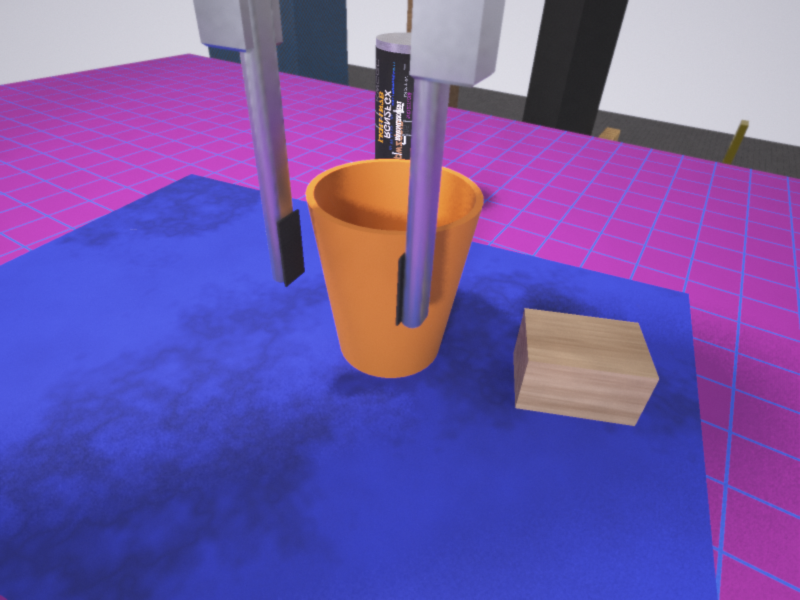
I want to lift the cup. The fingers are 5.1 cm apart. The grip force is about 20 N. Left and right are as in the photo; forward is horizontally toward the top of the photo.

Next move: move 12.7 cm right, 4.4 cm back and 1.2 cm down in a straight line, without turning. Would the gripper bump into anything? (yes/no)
no
